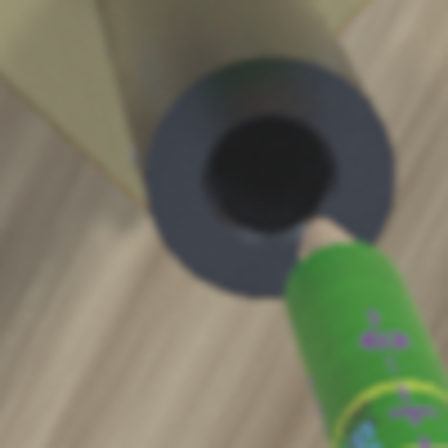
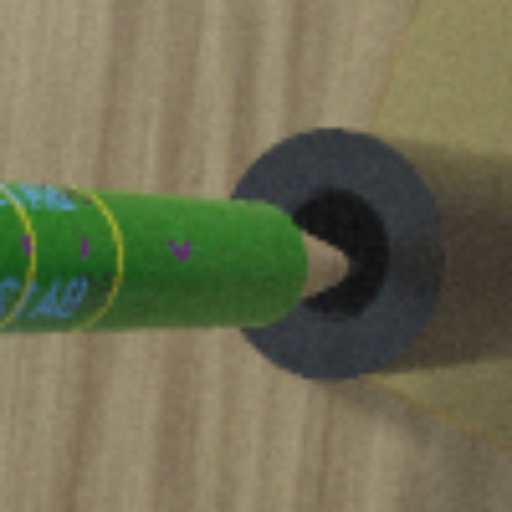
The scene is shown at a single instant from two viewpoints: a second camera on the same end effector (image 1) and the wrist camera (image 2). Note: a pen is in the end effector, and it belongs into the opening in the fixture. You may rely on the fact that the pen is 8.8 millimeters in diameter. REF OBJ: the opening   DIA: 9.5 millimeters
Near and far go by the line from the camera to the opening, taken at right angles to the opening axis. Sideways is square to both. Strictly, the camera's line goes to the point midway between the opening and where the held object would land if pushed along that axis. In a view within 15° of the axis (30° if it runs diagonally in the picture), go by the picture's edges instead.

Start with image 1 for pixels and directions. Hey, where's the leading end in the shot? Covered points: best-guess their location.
(313, 216)
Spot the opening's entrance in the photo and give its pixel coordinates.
(270, 178)
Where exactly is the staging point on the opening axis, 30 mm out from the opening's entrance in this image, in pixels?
(339, 351)
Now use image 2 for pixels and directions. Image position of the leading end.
(356, 267)
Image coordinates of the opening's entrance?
(328, 254)
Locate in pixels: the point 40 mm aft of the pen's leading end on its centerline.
(47, 259)
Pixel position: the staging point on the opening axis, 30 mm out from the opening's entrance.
(124, 252)
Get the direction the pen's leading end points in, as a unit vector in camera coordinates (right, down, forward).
[0.46, 0.03, 0.89]
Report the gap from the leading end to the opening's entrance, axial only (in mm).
2.3 mm
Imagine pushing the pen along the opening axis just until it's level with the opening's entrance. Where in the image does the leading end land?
(368, 267)
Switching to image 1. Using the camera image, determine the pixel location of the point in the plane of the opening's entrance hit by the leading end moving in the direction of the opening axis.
(308, 205)
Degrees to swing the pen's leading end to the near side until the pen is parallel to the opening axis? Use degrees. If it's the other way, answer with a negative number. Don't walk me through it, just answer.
2
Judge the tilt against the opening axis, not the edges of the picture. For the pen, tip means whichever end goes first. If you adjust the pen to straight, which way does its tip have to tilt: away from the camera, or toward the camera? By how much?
Toward the camera, 2 degrees
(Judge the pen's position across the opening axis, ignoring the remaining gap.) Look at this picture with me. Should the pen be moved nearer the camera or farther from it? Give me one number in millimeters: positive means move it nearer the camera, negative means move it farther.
+3.1 mm
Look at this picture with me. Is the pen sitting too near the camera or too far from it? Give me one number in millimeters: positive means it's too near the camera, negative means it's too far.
-3.1 mm
